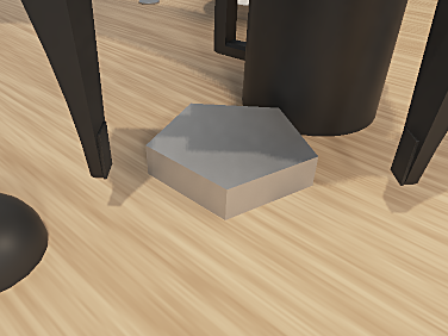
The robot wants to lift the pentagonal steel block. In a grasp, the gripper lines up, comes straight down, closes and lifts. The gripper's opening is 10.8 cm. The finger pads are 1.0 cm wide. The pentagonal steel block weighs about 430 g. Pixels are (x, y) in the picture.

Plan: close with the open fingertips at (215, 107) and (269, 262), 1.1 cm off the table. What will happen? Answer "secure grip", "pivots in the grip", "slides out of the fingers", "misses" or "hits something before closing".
secure grip
